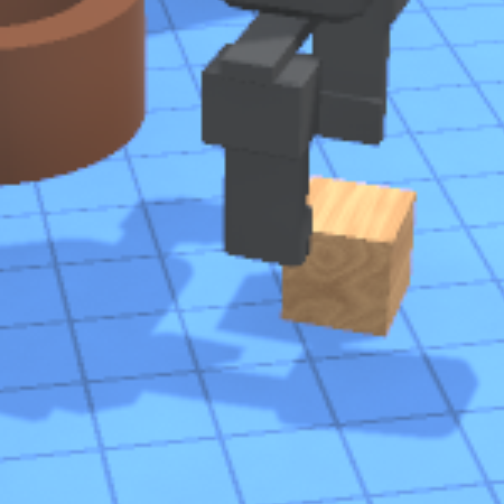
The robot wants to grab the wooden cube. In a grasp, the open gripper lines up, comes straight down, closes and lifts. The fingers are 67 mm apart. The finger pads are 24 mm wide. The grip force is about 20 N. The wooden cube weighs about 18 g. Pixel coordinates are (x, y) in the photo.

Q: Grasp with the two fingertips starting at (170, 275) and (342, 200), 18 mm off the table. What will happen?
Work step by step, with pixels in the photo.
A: Way in: clear.
The fingers overlap it by 13 mm from their tips.
They meet a corner or a slope.
That's too steep for friction to hold.
Answer: It slips out as the fingers close.
